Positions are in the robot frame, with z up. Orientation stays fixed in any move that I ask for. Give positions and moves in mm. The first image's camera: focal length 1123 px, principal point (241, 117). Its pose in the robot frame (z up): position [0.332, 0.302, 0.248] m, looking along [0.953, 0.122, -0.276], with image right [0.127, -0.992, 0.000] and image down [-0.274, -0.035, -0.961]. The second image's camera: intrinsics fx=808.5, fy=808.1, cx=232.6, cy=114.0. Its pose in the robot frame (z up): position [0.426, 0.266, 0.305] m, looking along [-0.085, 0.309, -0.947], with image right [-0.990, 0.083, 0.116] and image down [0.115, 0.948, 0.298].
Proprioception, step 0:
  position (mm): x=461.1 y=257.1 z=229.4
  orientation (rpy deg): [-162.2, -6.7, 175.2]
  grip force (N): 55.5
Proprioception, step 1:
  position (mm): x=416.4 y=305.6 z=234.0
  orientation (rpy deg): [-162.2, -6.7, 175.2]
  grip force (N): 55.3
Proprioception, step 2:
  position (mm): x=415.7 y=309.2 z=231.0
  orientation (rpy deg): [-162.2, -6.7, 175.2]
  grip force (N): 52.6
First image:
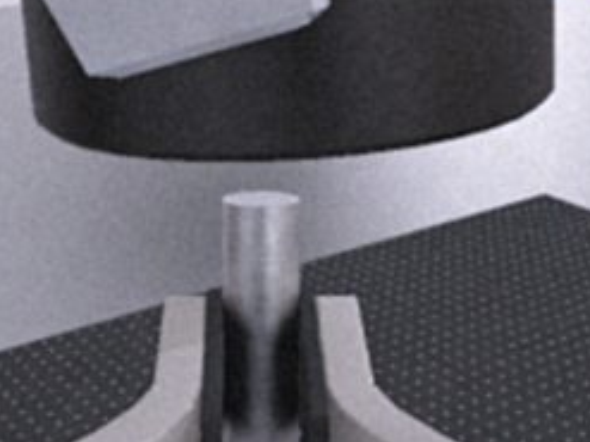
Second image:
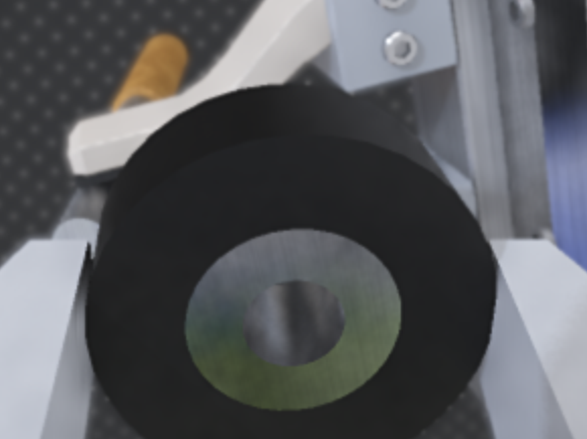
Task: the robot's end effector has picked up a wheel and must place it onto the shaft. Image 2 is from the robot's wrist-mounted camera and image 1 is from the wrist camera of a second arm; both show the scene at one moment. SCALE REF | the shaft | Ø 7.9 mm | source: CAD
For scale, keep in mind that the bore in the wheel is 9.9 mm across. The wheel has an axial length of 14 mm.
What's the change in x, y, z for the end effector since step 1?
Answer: x=-0.7 y=3.6 z=-3.0
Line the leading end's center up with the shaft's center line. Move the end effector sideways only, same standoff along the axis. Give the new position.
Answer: x=441.0 y=314.4 z=226.9
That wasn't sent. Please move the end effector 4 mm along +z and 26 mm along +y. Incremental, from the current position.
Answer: x=0.0 y=26.0 z=4.0
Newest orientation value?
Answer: [-162.2, -6.7, 175.2]
